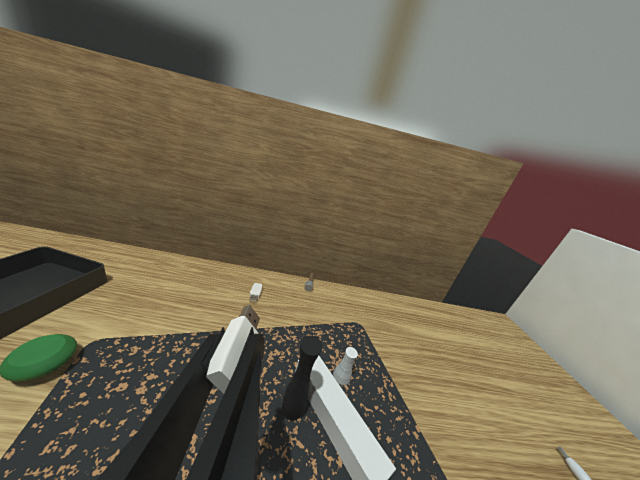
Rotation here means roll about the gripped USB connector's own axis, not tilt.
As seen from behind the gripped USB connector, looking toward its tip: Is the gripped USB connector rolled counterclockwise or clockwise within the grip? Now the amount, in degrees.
Counterclockwise, 26°
